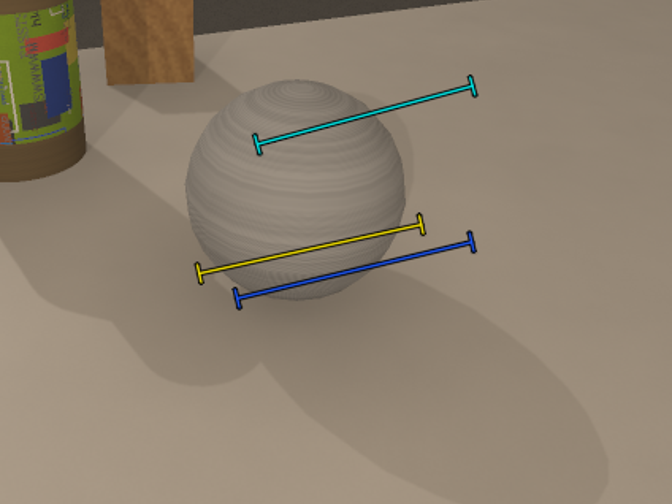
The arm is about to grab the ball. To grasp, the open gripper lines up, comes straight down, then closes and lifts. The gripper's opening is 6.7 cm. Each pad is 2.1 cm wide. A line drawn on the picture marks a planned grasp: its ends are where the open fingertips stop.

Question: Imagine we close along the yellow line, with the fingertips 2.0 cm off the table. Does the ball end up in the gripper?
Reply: Yes
